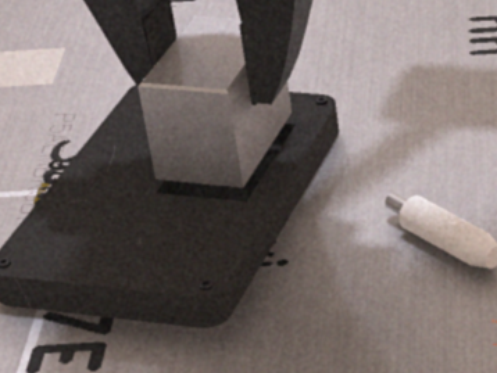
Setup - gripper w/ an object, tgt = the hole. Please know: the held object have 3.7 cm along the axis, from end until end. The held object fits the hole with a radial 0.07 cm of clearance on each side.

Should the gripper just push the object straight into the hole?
Yes. It's lined up and straight, so guide it straight in.

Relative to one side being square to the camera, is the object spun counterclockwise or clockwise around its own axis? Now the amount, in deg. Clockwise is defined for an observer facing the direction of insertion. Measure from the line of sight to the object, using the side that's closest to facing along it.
Clockwise, 26°

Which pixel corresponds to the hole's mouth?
(227, 157)

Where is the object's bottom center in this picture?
(225, 147)

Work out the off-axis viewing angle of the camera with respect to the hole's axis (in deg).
59°

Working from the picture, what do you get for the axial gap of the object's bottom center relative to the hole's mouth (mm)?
4.3 mm

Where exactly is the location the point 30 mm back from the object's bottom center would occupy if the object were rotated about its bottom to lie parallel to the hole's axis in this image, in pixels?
(213, 69)

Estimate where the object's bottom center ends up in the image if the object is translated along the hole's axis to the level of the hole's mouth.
(227, 157)
